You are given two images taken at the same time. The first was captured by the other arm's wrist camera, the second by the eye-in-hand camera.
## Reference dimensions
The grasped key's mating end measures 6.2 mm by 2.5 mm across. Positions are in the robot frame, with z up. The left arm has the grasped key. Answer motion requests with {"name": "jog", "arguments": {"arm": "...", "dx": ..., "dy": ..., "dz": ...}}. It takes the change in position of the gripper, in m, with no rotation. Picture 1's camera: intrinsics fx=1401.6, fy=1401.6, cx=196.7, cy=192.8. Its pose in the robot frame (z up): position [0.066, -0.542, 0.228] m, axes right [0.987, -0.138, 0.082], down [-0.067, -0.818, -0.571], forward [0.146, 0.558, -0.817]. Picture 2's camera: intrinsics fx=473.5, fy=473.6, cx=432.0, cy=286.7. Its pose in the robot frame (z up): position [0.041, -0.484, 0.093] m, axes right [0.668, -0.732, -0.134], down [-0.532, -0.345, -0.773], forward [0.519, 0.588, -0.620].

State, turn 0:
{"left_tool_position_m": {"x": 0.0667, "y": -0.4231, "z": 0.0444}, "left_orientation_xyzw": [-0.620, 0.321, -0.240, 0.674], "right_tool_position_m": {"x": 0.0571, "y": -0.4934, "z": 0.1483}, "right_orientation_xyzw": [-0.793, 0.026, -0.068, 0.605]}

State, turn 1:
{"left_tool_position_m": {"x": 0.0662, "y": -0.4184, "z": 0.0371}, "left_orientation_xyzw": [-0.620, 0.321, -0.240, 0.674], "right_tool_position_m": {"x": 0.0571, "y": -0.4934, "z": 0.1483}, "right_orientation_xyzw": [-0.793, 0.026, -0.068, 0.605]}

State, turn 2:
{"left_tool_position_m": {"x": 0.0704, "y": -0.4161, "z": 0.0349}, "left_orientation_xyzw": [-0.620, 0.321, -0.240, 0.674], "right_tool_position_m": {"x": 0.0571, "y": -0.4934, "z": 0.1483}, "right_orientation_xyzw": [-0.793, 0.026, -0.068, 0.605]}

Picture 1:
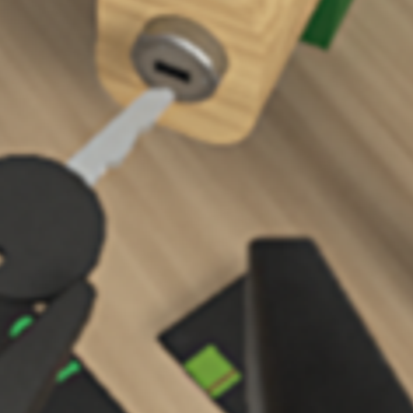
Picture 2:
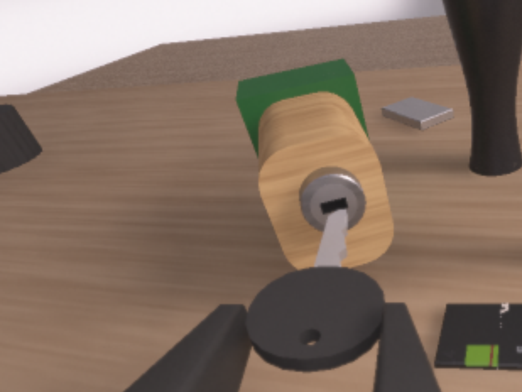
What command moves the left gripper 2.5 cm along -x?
{"name": "jog", "arguments": {"arm": "left", "dx": -0.0250, "dy": 0.0000, "dz": 0.0000}}
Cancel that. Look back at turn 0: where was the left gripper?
{"x": 0.0667, "y": -0.4231, "z": 0.0444}
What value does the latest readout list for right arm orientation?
[-0.793, 0.026, -0.068, 0.605]
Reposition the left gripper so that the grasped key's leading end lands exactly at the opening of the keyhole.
{"name": "jog", "arguments": {"arm": "left", "dx": 0.0011, "dy": 0.0050, "dz": 0.0004}}
